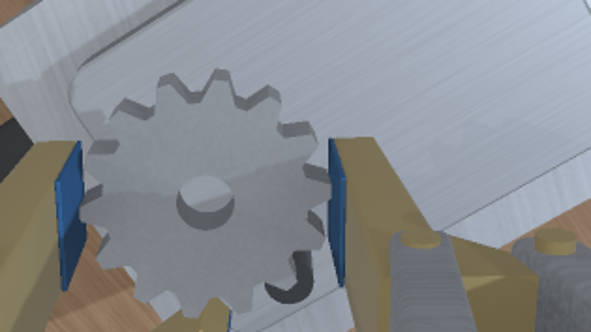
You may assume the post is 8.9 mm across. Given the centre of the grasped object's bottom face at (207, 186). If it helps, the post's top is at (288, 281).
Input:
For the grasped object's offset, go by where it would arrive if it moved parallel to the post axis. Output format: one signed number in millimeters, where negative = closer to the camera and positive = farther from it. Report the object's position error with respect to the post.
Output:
-19.7
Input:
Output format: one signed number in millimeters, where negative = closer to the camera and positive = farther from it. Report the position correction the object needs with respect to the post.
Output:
19.7
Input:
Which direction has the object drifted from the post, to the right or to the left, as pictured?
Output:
It has drifted to the left.
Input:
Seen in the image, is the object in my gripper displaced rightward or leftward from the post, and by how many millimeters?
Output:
Leftward, 15.1 mm
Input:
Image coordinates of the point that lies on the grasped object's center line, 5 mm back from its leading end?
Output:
(206, 196)
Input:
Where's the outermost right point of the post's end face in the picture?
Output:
(313, 283)
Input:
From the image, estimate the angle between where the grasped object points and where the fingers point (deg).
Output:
0°
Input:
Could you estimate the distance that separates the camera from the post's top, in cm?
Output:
18.0 cm
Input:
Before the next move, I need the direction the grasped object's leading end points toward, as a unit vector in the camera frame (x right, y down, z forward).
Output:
[-0.01, -0.27, 0.96]
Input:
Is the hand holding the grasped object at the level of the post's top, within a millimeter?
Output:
No
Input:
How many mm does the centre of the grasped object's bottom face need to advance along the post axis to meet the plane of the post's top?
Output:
7.1 mm
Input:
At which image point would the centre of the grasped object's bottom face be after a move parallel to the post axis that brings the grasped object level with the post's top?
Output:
(209, 172)
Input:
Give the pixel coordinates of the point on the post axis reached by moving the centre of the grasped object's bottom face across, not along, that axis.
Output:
(289, 300)
